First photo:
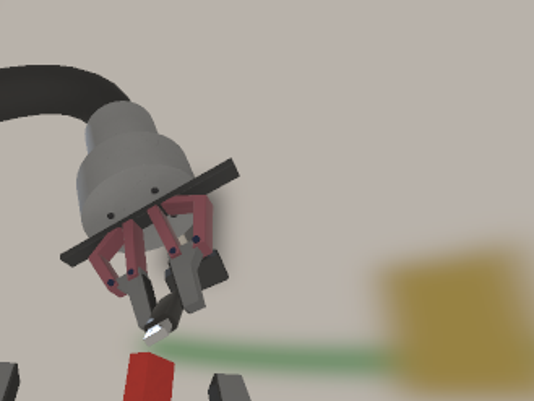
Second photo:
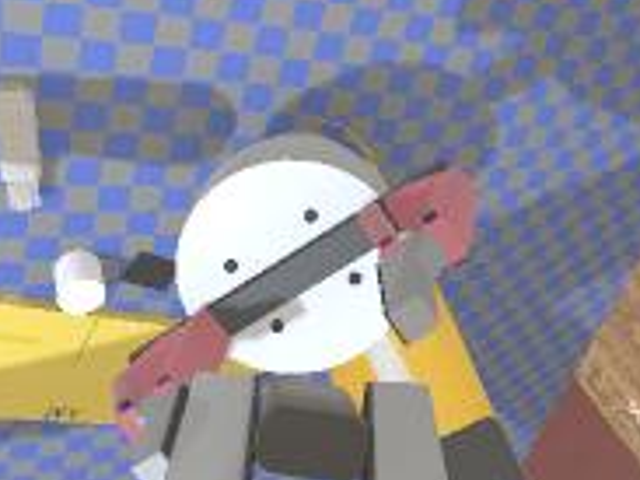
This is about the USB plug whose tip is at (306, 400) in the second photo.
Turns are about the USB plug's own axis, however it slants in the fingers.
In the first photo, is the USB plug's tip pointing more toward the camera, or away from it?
toward
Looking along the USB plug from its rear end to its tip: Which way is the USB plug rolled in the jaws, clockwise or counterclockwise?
clockwise
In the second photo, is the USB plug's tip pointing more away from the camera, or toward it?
away
